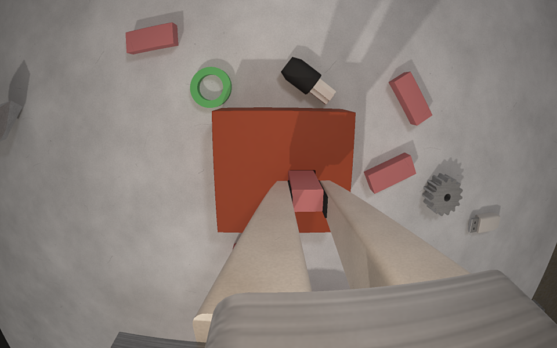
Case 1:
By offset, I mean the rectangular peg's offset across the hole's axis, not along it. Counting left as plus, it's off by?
1.1 mm
